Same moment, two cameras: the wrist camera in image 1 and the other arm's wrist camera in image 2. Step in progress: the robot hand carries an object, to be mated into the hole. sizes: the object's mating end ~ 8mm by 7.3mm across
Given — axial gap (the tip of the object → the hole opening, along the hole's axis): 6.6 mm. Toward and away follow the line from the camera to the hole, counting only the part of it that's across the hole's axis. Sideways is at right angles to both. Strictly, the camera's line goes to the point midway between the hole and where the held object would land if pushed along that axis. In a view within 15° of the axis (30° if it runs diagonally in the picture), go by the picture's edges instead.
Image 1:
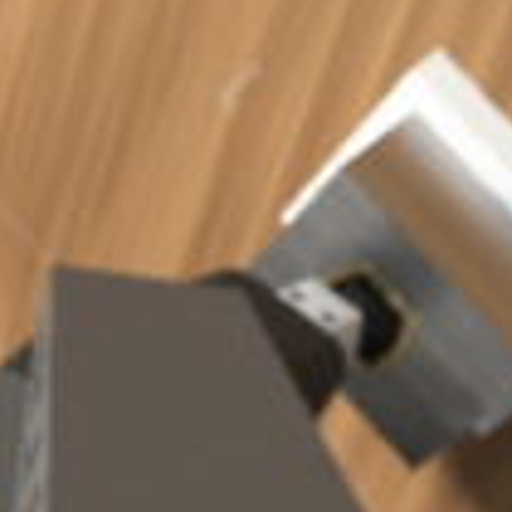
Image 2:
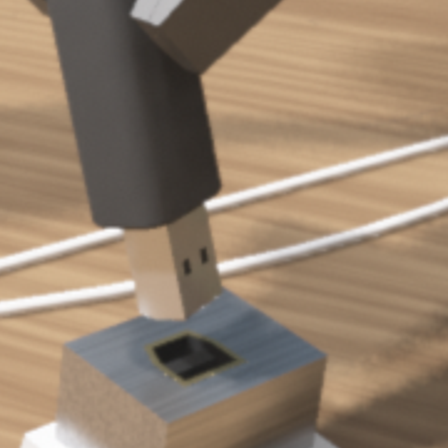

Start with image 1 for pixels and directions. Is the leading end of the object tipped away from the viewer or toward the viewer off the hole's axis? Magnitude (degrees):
19° away
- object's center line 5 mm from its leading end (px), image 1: [295, 339]
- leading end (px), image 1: [317, 328]
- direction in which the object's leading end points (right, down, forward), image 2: [0.18, 0.97, 0.18]

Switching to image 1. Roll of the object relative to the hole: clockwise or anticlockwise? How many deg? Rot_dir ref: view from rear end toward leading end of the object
15° anticlockwise

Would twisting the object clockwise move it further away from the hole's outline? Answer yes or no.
No

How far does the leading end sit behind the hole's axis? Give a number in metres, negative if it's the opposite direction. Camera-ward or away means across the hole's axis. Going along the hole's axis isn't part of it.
-0.0010
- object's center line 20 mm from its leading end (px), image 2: [145, 142]

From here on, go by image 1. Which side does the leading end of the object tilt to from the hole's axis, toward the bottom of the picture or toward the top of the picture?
down

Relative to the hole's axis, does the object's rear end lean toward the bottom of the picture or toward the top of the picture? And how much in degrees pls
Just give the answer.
6° up

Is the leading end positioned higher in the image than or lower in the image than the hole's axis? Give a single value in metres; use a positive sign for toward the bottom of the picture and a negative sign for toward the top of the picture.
-0.0018

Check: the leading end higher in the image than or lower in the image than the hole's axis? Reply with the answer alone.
higher
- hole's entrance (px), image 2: [190, 355]
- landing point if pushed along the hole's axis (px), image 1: [356, 296]
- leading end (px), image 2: [179, 306]
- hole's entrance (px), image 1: [362, 316]
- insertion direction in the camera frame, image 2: [-0.12, 0.93, 0.36]
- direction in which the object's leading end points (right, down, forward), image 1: [0.53, -0.29, 0.80]
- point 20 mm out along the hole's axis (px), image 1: [241, 421]
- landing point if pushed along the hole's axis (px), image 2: [173, 355]

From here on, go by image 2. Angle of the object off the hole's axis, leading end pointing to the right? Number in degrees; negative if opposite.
18

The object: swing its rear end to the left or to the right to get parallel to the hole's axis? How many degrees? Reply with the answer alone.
18° right
